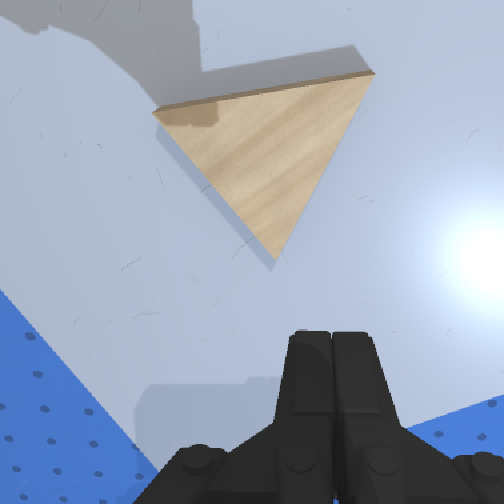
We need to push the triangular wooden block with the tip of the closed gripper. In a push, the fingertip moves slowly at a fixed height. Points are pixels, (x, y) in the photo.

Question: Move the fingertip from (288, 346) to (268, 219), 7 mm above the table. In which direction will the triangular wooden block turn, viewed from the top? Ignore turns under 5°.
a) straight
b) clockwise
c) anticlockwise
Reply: a
